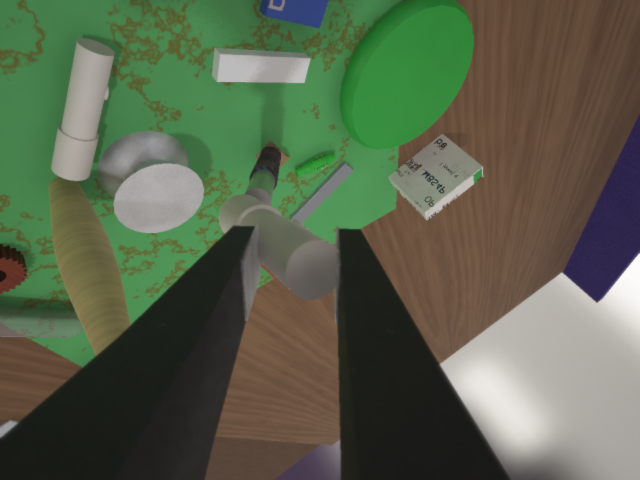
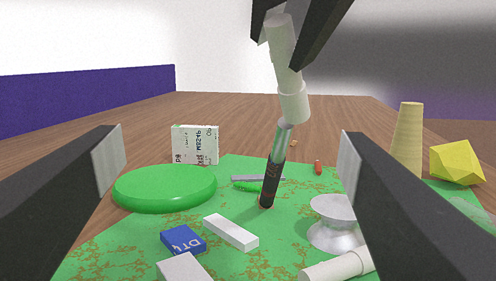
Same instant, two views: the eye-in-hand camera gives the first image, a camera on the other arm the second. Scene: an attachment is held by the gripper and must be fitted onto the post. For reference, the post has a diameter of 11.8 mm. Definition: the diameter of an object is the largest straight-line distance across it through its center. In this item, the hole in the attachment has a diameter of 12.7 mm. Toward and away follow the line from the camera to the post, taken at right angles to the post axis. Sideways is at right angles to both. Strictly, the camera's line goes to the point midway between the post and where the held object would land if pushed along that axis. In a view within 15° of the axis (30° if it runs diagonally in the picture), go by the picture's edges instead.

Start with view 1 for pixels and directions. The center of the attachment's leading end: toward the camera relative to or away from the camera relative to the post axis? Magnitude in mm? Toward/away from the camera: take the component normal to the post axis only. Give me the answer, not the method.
away, 5.3 mm

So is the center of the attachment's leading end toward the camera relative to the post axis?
no

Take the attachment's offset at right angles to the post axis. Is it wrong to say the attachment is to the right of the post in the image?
Yes

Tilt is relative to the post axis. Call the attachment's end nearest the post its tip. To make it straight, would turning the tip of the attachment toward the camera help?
Yes

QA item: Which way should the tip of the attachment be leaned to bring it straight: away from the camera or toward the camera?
The tip should be leaned 11° toward the camera.

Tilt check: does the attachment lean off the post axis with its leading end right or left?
left

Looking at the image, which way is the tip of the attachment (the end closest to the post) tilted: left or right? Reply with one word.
left
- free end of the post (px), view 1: [256, 202]
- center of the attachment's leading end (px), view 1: [242, 217]
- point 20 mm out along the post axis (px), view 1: [252, 215]
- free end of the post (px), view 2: [285, 123]
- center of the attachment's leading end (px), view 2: [297, 115]
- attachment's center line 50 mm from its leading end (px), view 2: [283, 51]
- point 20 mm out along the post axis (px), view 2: [290, 104]
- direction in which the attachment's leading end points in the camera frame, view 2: [0.25, 0.70, 0.67]
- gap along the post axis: 9.6 mm
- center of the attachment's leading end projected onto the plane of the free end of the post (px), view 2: [294, 124]
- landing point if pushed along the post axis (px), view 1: [244, 211]
